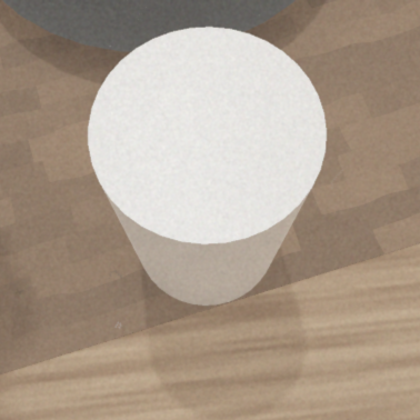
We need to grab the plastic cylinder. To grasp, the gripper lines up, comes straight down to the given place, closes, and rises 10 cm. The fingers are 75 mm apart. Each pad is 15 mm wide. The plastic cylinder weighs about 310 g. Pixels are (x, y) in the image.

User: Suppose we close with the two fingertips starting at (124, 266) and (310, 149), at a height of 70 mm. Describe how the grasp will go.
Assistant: It's held firmly, and lifts cleanly.
